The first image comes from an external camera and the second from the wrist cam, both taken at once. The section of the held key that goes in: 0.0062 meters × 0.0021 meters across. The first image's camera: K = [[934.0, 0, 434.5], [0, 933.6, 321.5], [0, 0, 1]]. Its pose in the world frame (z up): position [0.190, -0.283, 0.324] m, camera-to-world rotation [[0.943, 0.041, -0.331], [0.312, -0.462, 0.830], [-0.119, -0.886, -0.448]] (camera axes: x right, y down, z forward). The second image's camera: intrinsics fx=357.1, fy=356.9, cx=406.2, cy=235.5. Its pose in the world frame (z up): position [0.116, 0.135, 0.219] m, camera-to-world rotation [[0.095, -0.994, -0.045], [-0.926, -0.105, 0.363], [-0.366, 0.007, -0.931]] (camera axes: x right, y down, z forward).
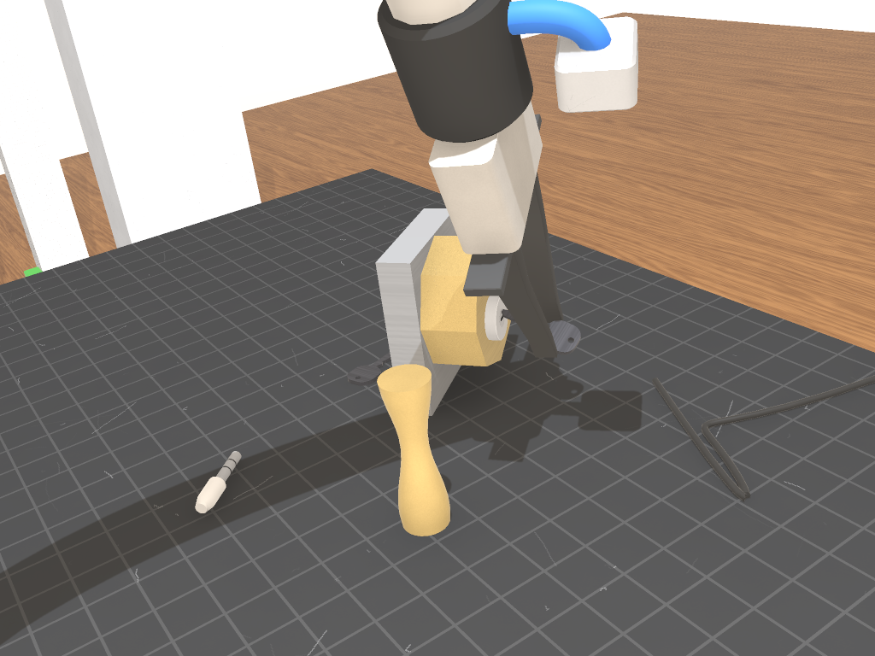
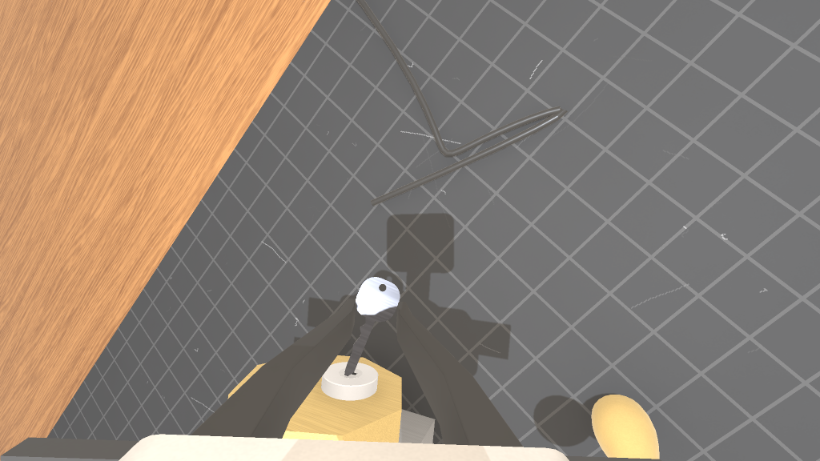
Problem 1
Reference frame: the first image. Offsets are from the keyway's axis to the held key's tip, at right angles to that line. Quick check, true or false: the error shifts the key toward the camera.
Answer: True

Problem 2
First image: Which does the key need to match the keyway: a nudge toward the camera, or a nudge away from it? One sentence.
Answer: It needs a nudge away from the camera.

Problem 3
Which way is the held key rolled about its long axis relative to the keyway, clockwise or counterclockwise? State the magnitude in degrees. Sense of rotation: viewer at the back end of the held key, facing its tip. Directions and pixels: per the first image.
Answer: Unclear from this view: probably between 19° counterclockwise and 49° counterclockwise. I'd look again from closer, or from another side.

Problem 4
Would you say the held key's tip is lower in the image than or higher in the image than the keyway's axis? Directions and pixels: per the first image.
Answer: higher

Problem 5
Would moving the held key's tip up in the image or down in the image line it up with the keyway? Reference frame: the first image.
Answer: down

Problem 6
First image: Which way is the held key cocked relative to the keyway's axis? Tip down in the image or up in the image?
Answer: up

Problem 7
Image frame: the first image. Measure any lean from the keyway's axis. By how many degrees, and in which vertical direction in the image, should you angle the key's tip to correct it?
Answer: 21° down
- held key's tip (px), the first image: (502, 311)
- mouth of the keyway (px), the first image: (502, 317)
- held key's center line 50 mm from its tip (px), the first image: (574, 343)
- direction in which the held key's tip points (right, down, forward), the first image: [-0.86, -0.40, 0.33]
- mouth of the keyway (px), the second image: (350, 372)
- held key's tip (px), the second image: (346, 375)
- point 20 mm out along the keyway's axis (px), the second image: (354, 335)
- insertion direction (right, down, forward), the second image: [-0.09, 0.99, 0.05]
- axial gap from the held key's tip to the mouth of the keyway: 1 mm
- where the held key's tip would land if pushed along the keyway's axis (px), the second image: (346, 376)
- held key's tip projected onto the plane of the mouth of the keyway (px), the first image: (501, 311)

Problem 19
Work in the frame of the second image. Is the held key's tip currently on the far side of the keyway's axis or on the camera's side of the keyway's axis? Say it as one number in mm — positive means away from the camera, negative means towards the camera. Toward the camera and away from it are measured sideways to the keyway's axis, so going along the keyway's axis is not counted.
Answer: -4

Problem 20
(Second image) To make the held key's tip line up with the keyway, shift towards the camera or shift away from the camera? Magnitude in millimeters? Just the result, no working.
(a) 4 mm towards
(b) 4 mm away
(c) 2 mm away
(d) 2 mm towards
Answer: b
